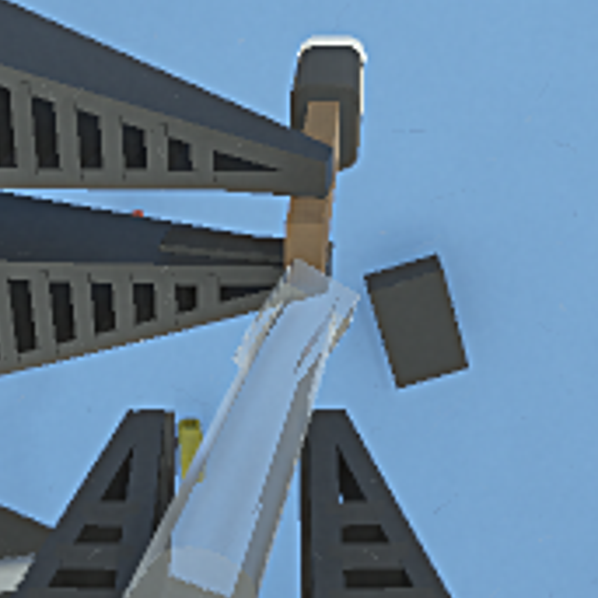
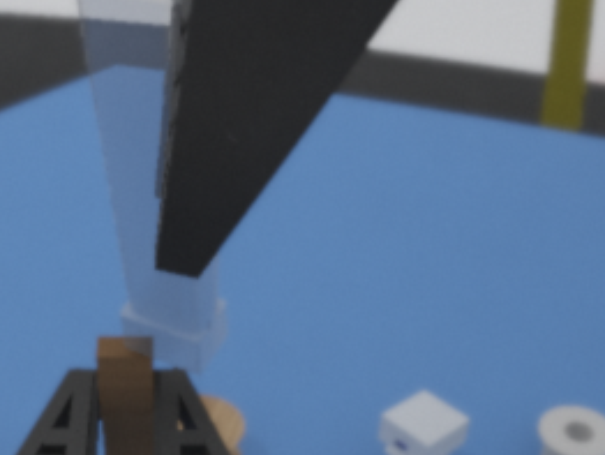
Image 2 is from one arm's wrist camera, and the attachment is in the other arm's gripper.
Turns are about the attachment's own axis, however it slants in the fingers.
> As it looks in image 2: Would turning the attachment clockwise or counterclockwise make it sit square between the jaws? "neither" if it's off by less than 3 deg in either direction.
Counterclockwise

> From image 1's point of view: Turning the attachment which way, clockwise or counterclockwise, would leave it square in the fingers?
Counterclockwise

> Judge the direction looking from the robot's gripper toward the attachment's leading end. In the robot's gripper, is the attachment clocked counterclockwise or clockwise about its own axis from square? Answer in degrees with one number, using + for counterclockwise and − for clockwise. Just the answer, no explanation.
-30
